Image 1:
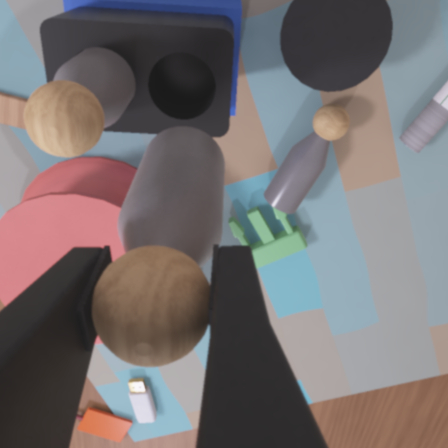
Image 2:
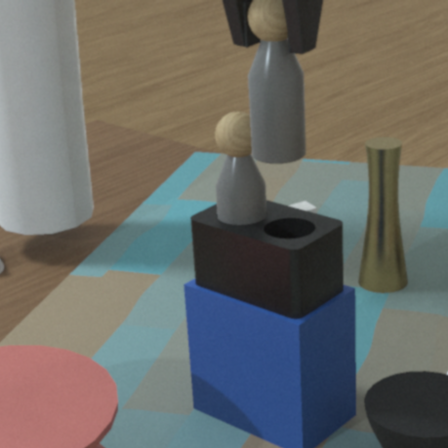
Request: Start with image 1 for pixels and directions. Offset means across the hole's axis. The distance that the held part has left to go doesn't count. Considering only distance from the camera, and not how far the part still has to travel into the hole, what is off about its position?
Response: It is too far from the camera
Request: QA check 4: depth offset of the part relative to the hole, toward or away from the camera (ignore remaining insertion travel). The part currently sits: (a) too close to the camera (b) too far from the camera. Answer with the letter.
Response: b
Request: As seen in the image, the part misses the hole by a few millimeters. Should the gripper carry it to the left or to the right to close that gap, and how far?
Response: To the left, 7 mm
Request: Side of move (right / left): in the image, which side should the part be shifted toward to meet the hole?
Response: Left
